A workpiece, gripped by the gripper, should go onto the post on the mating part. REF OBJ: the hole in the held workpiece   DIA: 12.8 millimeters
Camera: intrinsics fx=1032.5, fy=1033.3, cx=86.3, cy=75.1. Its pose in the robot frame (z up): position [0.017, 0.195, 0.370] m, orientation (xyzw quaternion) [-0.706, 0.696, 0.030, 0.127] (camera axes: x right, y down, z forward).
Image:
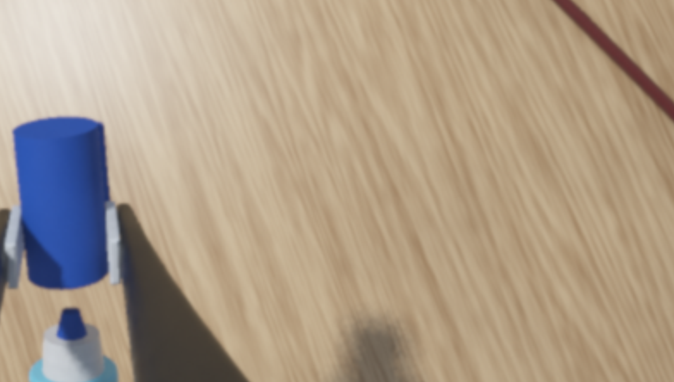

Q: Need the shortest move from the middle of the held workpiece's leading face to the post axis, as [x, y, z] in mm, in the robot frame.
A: [0.0, 0.0, 0.1]
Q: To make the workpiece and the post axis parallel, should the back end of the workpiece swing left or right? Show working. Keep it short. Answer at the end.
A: Leading end at (68, 273)
20 mm back along its center line: (59, 176)
If it were straight, that would be at (63, 175)
The difference has a component of 4.4 px left
At about 5.21 px/mm, that's 4.4 / 5.21 = 0.8 mm
Its back end leans asin(0.8 / 20) = 2° that way, so its leading end points right
Answer: right
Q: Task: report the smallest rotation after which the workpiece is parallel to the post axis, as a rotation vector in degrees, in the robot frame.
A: [1, 2, -2]
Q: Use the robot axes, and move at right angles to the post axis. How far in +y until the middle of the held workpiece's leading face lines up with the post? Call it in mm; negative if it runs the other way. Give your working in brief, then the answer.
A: Move right ≈ 0.0 mm, along [0.08, -0.97, -0.24]
Move away from the camera ≈ -0.1 mm, along [0.31, 0.25, -0.92]
y: 0.0 × -0.97 + -0.1 × 0.25 = 0.0 mm
Answer: 0.0
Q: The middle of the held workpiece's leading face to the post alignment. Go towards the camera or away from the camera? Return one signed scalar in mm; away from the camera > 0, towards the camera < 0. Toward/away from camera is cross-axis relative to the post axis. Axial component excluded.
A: -0.1
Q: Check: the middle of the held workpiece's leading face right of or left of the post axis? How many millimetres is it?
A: 0.0 mm
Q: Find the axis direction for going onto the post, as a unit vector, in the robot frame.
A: [-0.95, 0.00, -0.32]
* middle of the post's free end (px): (70, 310)
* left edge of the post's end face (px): (61, 311)
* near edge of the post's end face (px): (70, 314)
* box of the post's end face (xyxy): [61, 306, 79, 314]
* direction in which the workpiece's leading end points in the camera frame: [0.09, 0.97, 0.21]
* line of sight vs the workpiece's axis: 67°
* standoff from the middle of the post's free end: 7.6 mm
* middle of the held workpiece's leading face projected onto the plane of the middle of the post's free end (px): (70, 310)
